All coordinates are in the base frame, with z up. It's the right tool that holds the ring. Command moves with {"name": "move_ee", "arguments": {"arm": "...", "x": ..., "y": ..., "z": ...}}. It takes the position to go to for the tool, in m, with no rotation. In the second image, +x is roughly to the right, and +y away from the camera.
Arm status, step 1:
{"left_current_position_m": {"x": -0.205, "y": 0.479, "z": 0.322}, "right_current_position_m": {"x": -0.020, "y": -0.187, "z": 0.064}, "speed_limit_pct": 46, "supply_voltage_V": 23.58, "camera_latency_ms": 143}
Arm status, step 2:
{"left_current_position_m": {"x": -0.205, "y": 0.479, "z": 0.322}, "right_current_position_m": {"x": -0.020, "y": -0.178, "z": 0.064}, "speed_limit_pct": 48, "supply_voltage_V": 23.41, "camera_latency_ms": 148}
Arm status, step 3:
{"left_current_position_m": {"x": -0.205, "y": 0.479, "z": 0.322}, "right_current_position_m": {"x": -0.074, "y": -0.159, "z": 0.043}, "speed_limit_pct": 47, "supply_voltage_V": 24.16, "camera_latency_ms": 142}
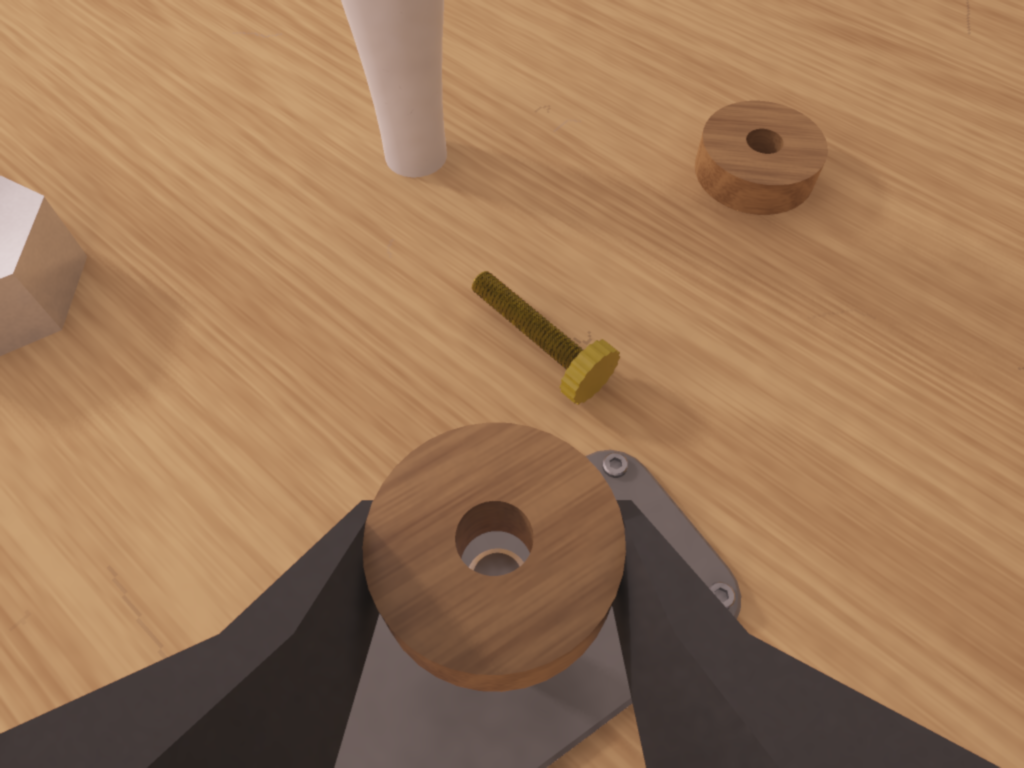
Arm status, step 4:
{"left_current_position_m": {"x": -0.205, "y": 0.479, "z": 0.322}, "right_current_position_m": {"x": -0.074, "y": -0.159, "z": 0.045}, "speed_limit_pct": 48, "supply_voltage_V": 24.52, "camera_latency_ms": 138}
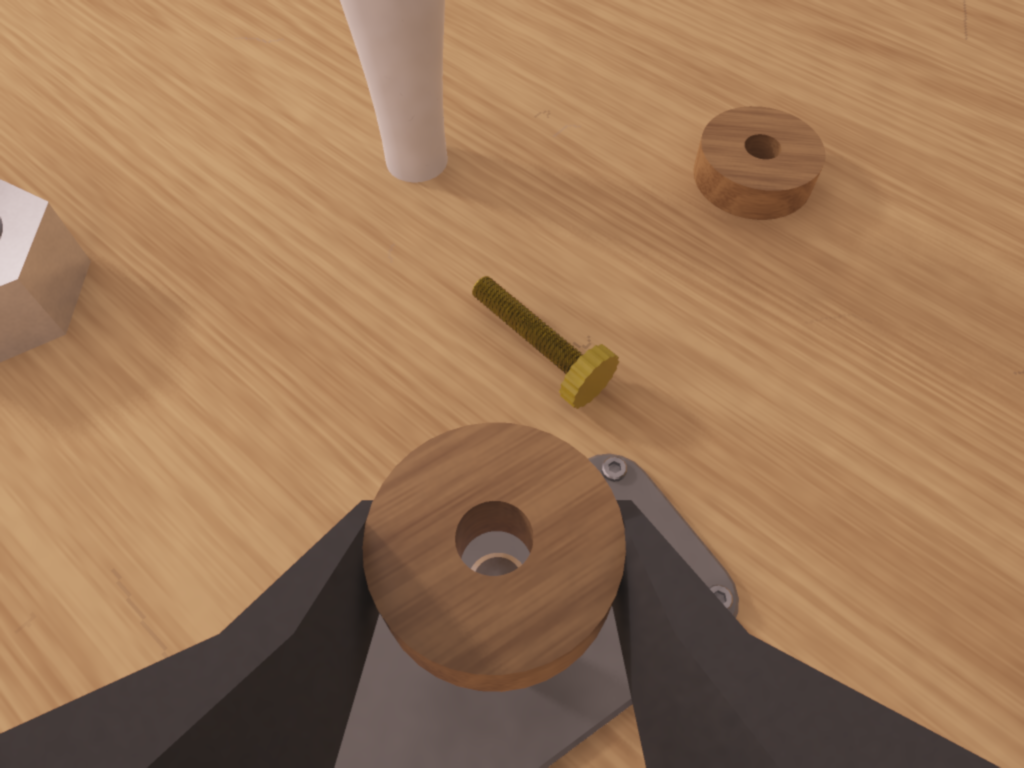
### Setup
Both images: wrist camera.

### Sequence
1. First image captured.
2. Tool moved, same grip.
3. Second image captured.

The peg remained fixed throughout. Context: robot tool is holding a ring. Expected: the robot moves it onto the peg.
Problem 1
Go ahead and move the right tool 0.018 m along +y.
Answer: {"name": "move_ee", "arguments": {"arm": "right", "x": -0.074, "y": -0.141, "z": 0.045}}

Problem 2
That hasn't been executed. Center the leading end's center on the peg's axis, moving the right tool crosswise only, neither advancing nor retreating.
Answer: {"name": "move_ee", "arguments": {"arm": "right", "x": -0.074, "y": -0.159, "z": 0.045}}
